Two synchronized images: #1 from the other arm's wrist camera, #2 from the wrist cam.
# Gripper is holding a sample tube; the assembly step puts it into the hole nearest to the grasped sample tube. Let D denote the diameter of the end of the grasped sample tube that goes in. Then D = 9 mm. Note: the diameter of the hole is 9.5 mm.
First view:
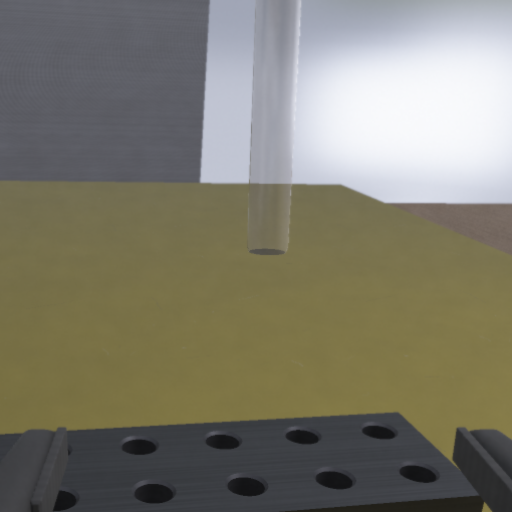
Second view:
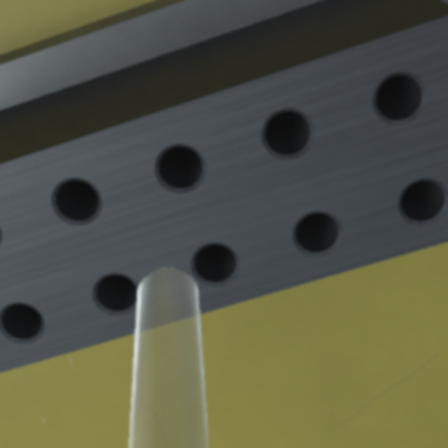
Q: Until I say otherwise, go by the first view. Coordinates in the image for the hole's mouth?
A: [246, 484]

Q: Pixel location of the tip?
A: [267, 251]

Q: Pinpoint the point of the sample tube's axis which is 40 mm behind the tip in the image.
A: [275, 53]

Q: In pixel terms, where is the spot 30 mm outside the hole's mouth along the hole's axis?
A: [256, 375]

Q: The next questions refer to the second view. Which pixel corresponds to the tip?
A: [168, 291]

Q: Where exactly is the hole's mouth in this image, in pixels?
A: [180, 168]

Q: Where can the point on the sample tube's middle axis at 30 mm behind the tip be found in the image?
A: [168, 420]

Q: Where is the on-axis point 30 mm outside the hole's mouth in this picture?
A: [175, 222]

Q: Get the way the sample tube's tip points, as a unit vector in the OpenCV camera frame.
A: [-0.04, -0.50, 0.86]

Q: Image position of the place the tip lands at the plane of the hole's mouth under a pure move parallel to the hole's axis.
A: [180, 163]

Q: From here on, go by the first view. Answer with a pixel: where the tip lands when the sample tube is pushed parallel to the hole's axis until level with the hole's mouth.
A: [246, 486]

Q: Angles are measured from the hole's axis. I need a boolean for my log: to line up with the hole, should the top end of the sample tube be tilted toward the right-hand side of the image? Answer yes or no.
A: yes

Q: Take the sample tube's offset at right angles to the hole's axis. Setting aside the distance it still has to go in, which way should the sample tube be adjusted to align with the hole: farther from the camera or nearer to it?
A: Farther

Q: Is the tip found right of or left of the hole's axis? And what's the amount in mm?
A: 0 mm

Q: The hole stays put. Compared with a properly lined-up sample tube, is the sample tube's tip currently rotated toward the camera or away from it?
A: The tip is rotated 3° toward the camera.

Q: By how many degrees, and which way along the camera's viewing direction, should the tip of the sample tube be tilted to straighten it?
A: 3° away from the camera
